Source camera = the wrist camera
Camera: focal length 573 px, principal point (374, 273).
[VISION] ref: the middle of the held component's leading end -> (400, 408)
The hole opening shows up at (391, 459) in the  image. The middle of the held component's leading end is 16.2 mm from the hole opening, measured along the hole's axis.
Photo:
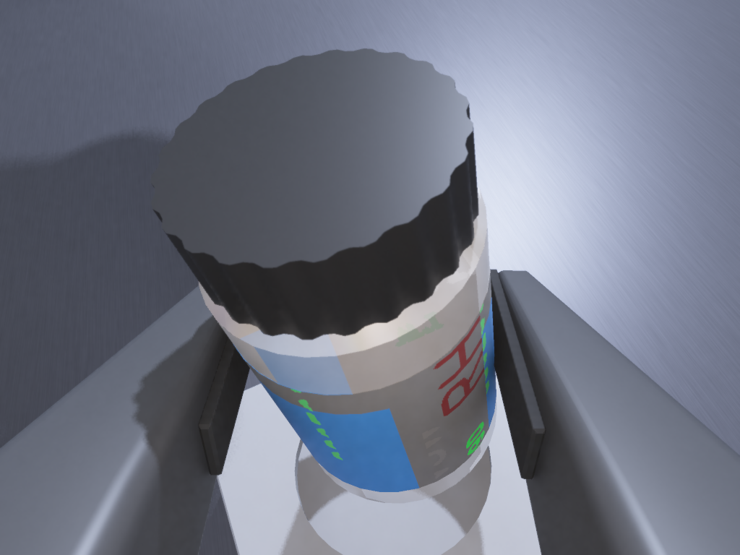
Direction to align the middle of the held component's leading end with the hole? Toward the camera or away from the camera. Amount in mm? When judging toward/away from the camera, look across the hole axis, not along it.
Toward, 3.4 mm
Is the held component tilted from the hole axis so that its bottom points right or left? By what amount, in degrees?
Right, 5 degrees
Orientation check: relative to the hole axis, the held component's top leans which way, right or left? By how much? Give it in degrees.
Left, 5 degrees
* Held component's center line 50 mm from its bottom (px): (340, 236)
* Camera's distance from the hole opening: 12.8 cm
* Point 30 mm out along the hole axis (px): (379, 393)
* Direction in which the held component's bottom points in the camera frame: [0.19, 0.62, 0.76]
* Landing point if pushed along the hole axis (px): (404, 442)
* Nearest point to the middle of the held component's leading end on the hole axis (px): (385, 427)
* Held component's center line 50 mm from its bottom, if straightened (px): (375, 232)
